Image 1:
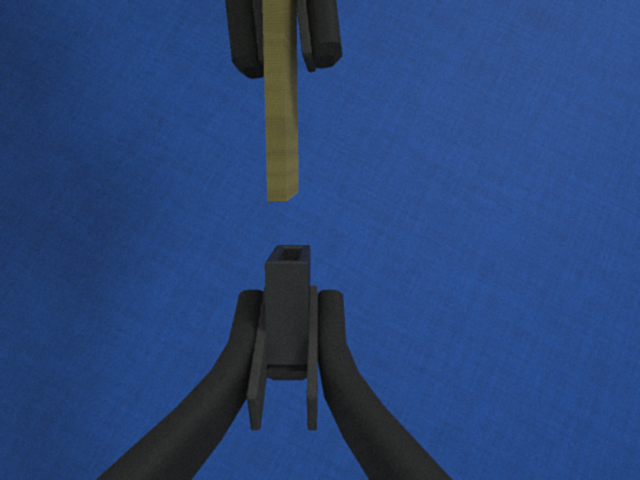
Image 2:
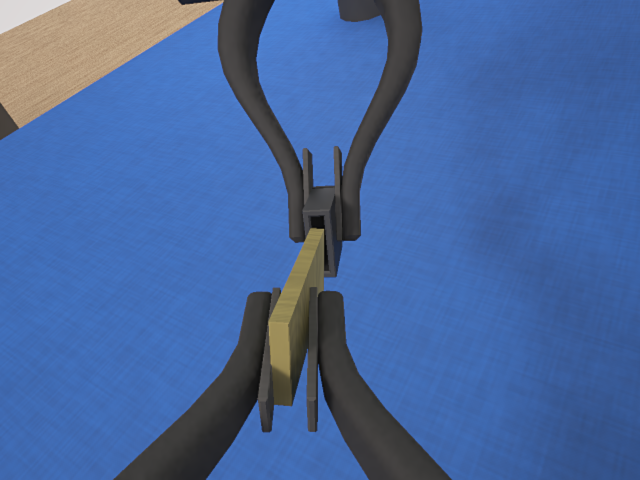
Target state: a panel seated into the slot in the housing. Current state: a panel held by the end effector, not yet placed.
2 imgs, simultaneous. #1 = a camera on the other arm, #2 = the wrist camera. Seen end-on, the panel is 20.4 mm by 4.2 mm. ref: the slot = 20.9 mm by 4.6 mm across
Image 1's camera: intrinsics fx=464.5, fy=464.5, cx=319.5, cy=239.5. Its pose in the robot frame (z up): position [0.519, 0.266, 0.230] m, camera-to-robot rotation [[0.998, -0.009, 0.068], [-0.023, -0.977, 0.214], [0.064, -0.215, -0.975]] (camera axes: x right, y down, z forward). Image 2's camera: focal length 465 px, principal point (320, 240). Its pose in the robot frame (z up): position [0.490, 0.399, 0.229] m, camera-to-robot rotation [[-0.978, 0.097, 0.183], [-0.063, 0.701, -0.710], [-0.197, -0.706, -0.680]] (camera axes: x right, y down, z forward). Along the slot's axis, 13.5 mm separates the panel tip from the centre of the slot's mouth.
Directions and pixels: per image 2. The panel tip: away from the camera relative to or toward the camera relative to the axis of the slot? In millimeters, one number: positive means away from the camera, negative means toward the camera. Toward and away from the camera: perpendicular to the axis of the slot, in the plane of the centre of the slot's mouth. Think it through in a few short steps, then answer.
Image 2: tip at (317, 259), slot at (319, 245)
Image 1: tip at (284, 196), slot at (290, 252)
Let g be the gap along the axis, d the offset away from image 2's camera, and s the offset to the right in image 2
s ≈ 0.6 mm
In image 2 it looks 4.4 mm out along the axis: 0.45 g + 0.9 d = 4.4
In image 1 it looks 13.1 mm out along the axis: 0.99 g + 0.14 d + 0.06 s = 13.1
Solving: g = 13.5 mm, d = -1.8 mm
So: -1.8

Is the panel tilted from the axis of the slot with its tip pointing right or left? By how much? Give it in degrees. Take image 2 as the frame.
1° right

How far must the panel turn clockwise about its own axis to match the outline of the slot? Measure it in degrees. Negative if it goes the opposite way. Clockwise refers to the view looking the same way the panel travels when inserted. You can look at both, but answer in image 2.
-5

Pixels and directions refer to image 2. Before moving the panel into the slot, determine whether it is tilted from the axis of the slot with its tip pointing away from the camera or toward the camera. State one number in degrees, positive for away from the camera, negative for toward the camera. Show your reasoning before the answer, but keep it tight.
If it were straight, the panel would be seen about 28° from end-on
It's seen about 25° from end-on
Its tail end leans 28 - 25 = 3° toward the camera, so its tip points away from the camera
So: 3

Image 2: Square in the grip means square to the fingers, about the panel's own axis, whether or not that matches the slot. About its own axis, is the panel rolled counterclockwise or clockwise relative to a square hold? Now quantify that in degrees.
0°
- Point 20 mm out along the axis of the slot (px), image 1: (289, 169)
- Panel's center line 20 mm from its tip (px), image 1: (282, 109)
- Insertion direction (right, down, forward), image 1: [0.00, 0.99, 0.13]
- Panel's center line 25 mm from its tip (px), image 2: (304, 296)
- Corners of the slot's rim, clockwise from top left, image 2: (310, 217), (323, 216), (329, 271), (316, 272)
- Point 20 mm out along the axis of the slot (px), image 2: (311, 273)
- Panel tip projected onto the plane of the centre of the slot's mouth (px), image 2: (322, 241)
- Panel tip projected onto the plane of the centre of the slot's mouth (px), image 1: (284, 253)
